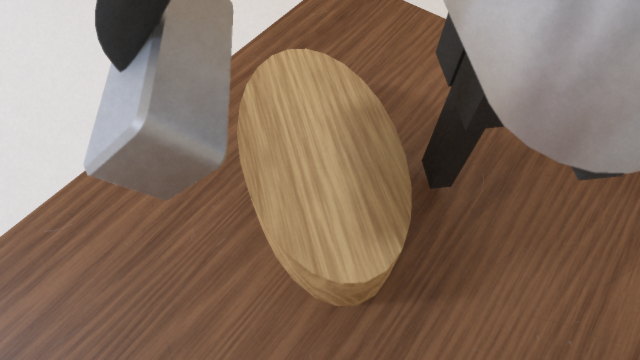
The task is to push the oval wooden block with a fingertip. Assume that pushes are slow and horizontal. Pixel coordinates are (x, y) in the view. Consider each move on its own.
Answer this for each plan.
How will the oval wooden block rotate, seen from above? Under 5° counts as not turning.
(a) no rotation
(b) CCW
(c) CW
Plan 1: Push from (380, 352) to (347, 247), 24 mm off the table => a
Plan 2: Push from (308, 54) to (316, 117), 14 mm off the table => a
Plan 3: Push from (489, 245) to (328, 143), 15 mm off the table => b
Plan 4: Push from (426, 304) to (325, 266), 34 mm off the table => c
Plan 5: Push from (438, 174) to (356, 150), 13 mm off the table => b
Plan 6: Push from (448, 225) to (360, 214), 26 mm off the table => c
